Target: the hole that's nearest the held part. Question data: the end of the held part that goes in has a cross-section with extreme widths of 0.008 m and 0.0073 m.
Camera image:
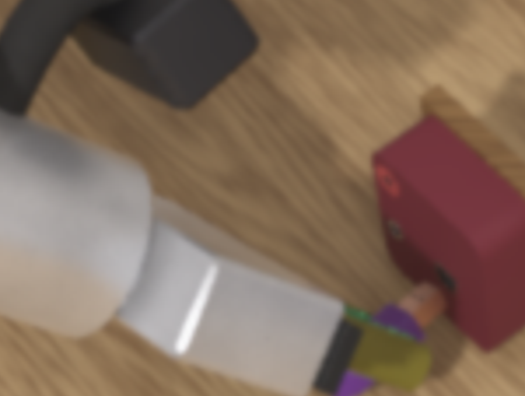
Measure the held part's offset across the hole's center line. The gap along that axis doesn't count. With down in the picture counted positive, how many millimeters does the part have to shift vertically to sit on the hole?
-2 mm
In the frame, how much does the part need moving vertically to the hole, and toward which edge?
2 mm, toward the top edge
